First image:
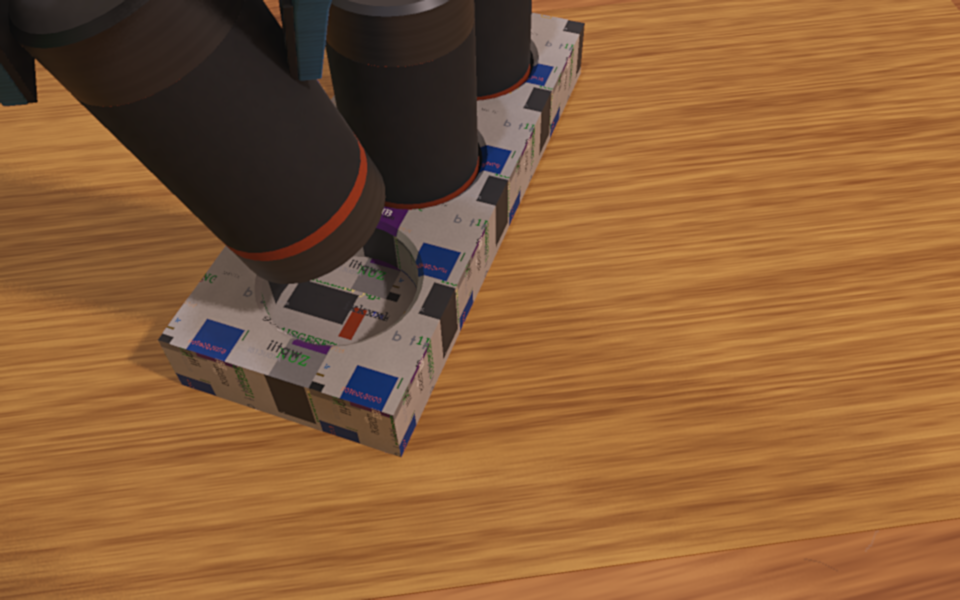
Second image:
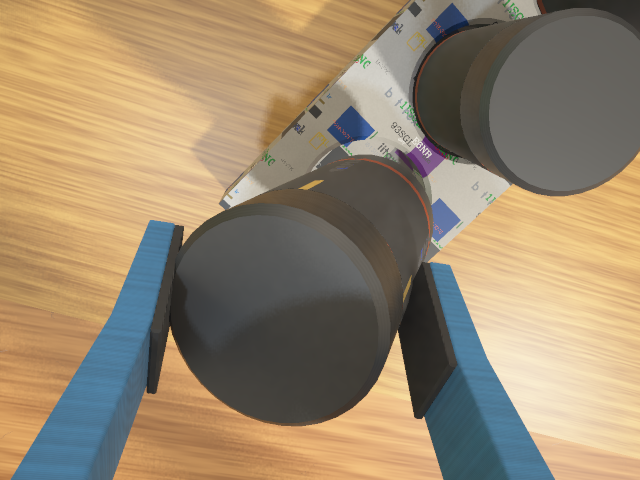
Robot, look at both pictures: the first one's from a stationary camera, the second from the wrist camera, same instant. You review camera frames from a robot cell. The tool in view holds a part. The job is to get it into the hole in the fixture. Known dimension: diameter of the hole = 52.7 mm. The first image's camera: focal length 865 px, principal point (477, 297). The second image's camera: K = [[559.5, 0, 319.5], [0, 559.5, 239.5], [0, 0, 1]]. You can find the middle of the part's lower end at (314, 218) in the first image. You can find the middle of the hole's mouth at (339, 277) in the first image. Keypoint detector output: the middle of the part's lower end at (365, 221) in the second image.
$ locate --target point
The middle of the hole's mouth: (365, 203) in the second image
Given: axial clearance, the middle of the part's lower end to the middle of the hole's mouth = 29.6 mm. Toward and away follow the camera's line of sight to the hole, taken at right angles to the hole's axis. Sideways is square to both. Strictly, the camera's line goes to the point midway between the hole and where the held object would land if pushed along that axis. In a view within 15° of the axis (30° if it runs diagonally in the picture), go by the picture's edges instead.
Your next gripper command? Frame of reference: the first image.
Tilt the part's back end 19 deg right, pivoting on its leading end. Shift the part 3 mm right. Then slide it straight in.
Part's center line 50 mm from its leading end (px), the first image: (223, 109)
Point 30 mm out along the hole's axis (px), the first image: (325, 215)
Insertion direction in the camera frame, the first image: [0.02, 0.61, 0.79]
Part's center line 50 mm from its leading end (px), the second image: (330, 258)
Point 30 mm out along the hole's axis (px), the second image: (375, 222)
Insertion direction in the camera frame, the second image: [-0.05, -0.29, 0.95]
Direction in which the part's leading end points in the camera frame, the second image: [0.28, -0.24, 0.93]
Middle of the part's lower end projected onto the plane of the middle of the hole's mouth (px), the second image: (357, 202)
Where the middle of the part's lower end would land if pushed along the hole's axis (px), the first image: (329, 279)
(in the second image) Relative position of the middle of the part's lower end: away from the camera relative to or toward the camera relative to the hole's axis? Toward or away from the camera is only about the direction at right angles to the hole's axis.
Toward
